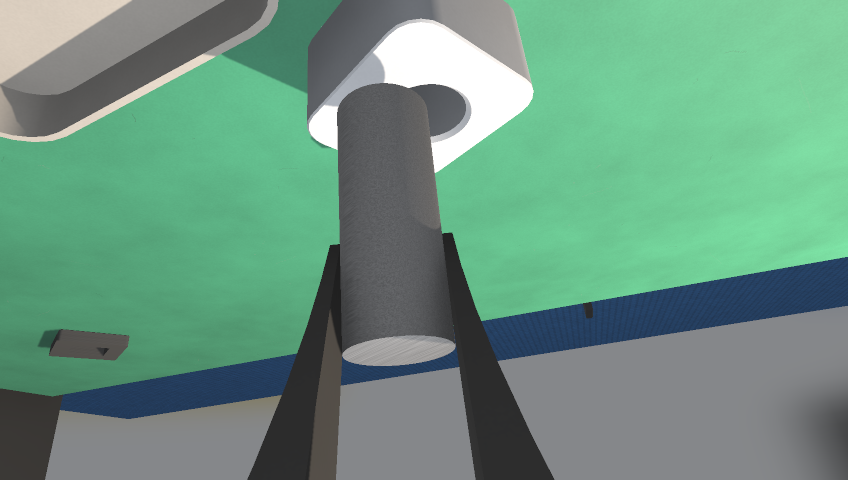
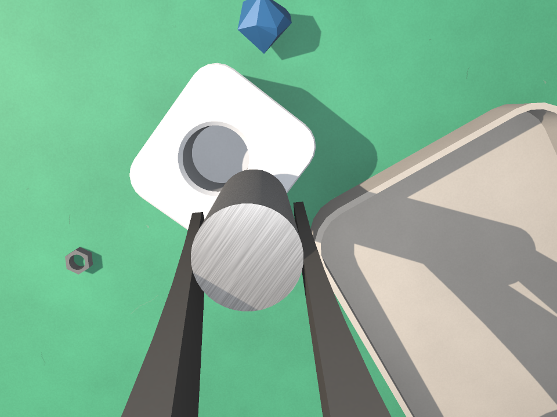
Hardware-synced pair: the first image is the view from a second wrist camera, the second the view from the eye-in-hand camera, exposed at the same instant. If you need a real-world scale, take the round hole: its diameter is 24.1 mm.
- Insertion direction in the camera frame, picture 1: [-0.09, -0.89, 0.44]
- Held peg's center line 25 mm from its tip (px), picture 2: (251, 219)
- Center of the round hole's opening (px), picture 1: (427, 116)
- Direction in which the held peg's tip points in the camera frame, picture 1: [-0.09, -0.89, 0.44]

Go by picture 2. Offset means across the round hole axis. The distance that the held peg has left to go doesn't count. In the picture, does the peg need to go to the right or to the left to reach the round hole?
It needs to go to the left.
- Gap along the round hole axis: 11.2 mm
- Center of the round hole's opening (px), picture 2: (215, 159)
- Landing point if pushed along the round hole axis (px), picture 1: (380, 83)

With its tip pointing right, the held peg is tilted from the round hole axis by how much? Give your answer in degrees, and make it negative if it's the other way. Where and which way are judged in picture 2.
0.0

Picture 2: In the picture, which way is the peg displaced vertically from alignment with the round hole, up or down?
Down

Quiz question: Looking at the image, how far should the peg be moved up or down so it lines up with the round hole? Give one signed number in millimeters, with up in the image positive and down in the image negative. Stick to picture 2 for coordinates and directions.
+14.3 mm
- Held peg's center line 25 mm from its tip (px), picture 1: (388, 196)
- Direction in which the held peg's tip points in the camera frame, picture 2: [-0.03, -0.19, 0.98]
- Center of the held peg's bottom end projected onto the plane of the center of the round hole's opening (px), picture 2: (254, 198)
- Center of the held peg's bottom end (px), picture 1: (382, 115)
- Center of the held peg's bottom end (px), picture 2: (253, 203)
